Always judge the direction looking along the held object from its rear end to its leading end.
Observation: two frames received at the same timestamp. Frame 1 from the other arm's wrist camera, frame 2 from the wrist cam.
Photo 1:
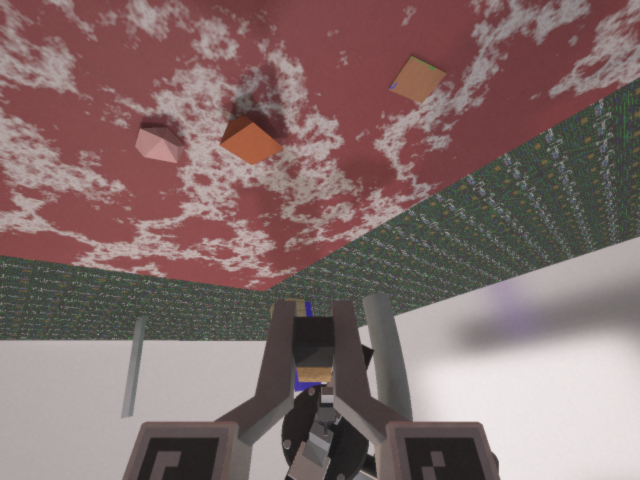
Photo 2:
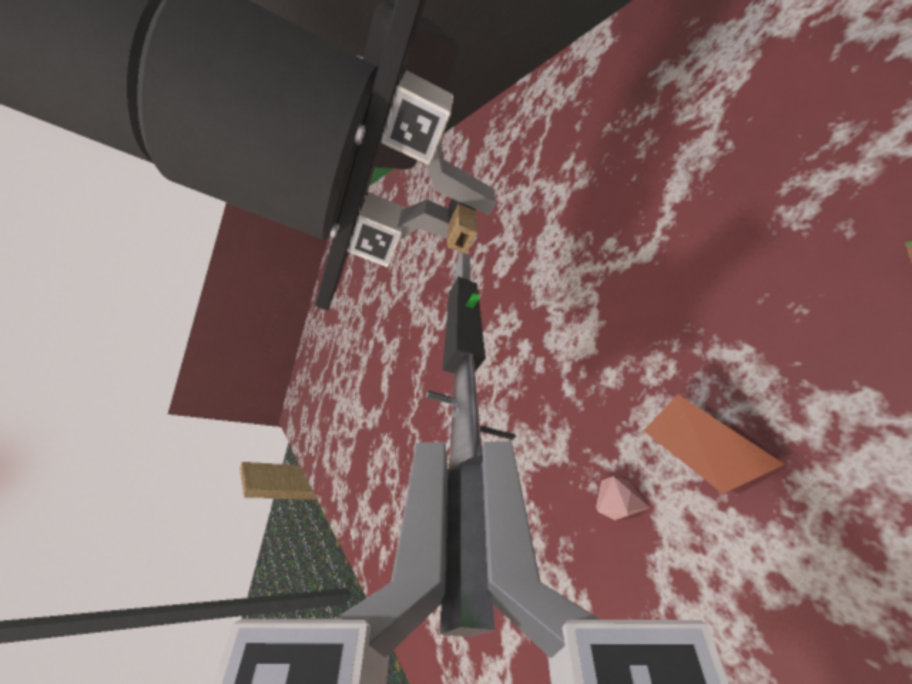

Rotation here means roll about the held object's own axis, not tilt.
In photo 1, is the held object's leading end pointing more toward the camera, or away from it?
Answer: toward

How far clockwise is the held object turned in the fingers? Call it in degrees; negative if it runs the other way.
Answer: +27

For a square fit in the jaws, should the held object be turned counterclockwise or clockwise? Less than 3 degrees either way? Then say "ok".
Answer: counterclockwise
